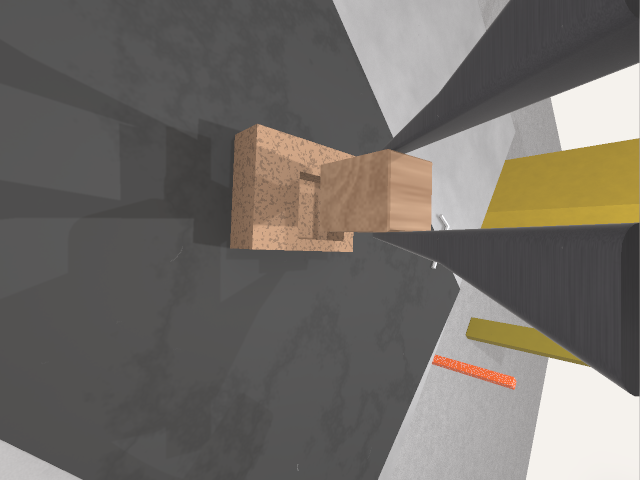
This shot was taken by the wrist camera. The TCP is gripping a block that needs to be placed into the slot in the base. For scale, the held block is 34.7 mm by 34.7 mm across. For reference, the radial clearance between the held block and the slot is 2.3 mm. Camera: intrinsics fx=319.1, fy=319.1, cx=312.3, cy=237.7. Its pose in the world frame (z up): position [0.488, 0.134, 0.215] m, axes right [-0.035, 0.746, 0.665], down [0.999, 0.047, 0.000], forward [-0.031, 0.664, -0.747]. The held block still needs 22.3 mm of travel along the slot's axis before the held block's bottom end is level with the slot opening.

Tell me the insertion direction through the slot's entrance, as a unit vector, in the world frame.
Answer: [0.00, 0.00, -1.00]

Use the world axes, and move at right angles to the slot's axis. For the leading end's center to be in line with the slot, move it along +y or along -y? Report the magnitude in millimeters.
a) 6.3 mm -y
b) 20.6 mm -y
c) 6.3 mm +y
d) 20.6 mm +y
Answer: c

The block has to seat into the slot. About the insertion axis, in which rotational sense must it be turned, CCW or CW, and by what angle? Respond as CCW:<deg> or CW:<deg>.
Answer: CW:3

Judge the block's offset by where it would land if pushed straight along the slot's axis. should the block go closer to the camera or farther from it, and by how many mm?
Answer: farther from the camera, 5.8 mm

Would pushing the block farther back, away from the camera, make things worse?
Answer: No

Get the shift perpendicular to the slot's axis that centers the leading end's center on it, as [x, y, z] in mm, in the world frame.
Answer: [2.1, 6.3, 0.0]

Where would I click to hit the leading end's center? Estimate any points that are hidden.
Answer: [342, 200]

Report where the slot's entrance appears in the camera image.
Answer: [323, 208]

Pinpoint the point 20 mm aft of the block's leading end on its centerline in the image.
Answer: [370, 198]

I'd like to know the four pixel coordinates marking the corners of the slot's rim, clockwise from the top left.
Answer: [299, 171], [345, 182], [343, 241], [297, 238]

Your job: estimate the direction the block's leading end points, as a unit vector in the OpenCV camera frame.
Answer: [-0.65, -0.02, 0.76]

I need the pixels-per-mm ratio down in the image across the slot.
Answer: 1.6

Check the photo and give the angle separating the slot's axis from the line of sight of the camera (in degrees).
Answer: 44

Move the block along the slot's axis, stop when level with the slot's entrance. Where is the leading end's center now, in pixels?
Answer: [315, 204]

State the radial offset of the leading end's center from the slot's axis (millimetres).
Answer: 6.7
